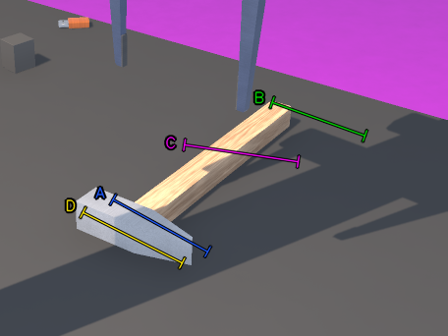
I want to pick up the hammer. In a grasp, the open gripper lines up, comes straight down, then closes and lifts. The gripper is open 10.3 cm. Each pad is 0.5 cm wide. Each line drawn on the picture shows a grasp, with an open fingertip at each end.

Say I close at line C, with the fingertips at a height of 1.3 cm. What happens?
It swings in the fingers, since they grip too far from its center of mass.
